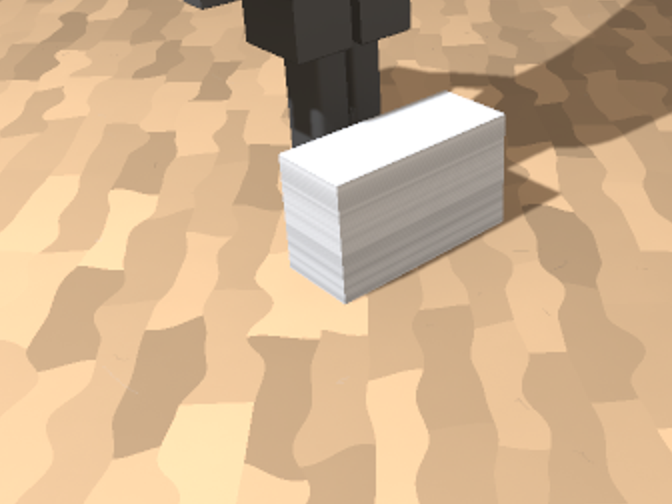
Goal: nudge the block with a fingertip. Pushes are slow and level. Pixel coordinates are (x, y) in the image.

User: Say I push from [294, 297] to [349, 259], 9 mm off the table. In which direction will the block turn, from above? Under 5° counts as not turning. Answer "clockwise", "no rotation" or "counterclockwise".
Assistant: no rotation

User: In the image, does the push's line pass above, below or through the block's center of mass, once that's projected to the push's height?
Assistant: Through it

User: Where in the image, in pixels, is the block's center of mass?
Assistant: [398, 190]

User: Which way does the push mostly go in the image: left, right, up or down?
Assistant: right
